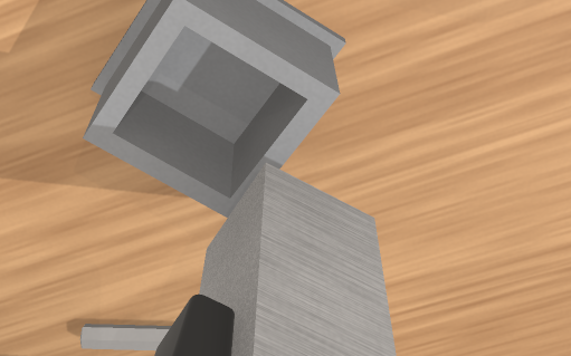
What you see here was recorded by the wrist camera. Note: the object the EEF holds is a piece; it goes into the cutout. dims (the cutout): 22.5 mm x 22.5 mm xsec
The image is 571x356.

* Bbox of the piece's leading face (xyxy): [213, 165, 366, 290]
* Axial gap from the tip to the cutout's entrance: 3.1 mm
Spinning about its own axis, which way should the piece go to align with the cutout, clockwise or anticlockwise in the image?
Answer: It should go clockwise.
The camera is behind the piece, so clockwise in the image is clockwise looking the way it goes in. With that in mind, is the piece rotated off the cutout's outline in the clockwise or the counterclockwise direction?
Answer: It's rotated off in the counterclockwise direction.
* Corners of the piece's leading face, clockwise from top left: (268, 165), (366, 215), (308, 290), (213, 244)
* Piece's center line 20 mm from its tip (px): (287, 323)
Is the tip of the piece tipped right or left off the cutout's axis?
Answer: Right
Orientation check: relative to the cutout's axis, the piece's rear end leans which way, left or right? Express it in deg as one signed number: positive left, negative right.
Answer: 2
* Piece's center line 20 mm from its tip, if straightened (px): (293, 322)
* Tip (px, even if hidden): (288, 230)
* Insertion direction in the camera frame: [0.04, -0.39, 0.92]
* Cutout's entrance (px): (208, 116)
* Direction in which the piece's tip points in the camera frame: [0.08, -0.39, 0.92]
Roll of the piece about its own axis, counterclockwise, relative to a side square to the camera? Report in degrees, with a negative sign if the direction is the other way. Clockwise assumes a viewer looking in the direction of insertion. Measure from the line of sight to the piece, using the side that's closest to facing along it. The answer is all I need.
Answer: -30
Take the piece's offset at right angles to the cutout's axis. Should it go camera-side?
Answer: Yes.
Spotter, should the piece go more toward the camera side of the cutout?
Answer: Yes
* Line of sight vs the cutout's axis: 30°
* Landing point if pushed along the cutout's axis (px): (288, 218)
